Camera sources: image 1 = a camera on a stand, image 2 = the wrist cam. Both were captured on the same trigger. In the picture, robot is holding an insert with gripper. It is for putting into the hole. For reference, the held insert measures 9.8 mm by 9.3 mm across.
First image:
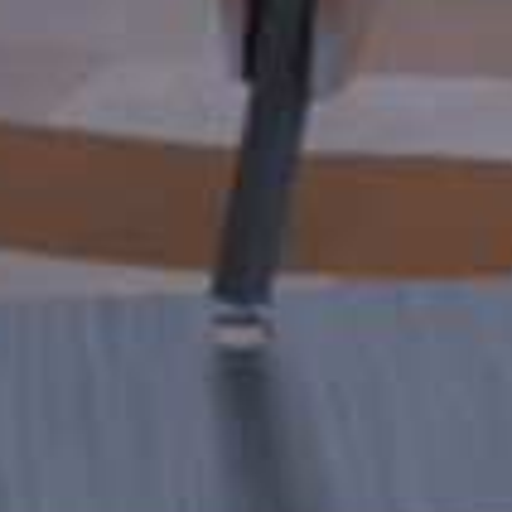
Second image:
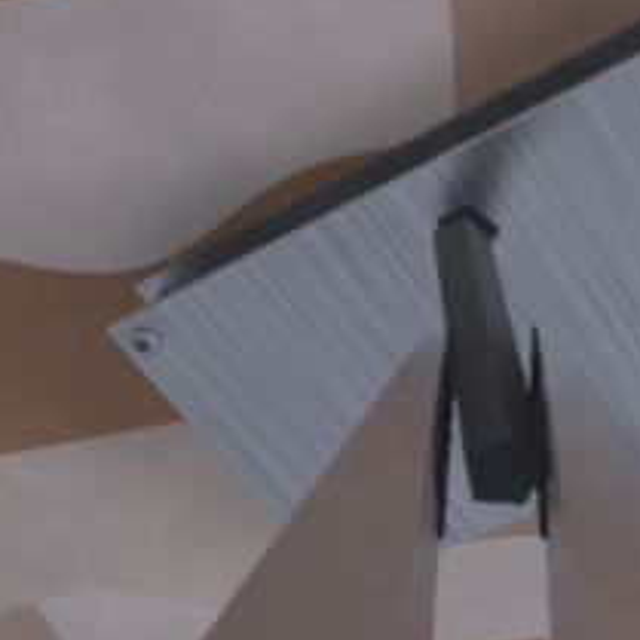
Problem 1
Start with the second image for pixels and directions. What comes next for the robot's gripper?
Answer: Tilt the insert's rear end 8 degrees to the left and 6 degrees away from the viewer, pivoting on its leading end. Twist it 3 degrees anticlockwise, as seen from its rear end. Shift the insert 0.09 cm to the right and 0.12 cm away from the viewer. Then slide it straight in.
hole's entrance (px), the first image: [239, 329]
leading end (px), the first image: [238, 295]
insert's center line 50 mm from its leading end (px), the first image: [295, 15]
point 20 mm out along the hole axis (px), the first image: [239, 220]
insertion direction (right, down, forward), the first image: [-0.01, 0.93, 0.38]
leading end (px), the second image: [459, 244]
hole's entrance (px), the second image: [466, 234]
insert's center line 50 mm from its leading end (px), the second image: [492, 411]
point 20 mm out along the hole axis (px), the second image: [457, 296]
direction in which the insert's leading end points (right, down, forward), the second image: [-0.11, -0.40, 0.91]
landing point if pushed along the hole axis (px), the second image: [461, 228]
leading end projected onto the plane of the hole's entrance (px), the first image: [238, 325]
